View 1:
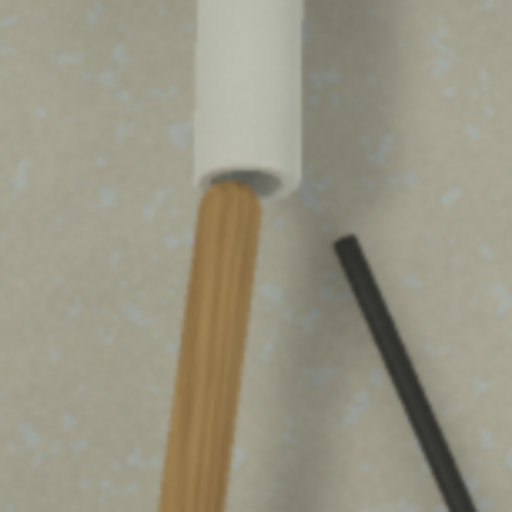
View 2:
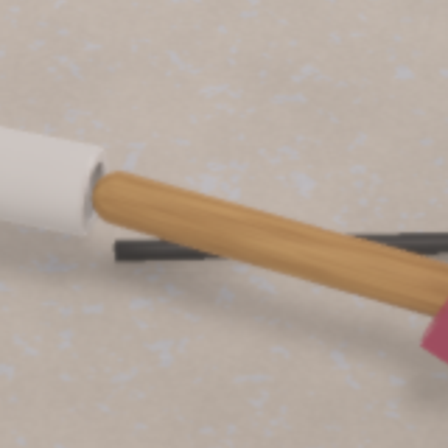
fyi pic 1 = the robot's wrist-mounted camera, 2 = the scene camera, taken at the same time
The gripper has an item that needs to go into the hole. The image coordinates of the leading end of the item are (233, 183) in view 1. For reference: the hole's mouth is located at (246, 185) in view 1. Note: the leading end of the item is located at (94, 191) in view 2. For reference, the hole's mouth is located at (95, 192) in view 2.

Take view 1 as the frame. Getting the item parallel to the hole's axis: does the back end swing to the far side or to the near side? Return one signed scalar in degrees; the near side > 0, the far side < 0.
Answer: 1
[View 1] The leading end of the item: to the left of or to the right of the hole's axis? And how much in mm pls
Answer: Left, 1 mm
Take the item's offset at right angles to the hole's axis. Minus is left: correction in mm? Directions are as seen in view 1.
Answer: 1 mm
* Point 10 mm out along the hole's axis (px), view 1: (244, 303)
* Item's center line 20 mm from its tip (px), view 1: (202, 423)
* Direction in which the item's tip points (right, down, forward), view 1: [0.13, -0.96, 0.26]
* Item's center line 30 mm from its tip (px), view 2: (396, 277)
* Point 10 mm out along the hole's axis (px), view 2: (197, 213)
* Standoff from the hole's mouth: 0 mm
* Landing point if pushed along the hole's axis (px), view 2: (92, 190)
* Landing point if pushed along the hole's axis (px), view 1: (233, 181)
